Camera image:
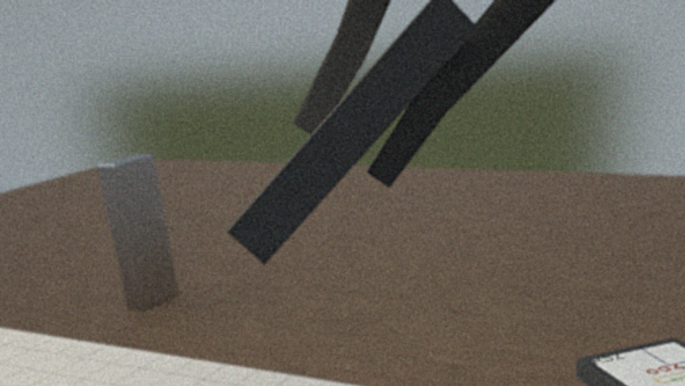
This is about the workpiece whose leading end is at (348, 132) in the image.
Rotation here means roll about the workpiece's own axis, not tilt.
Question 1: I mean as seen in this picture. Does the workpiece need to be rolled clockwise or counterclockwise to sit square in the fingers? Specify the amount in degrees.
counterclockwise, 10°
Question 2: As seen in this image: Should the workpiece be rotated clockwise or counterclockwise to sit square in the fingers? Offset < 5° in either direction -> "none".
counterclockwise
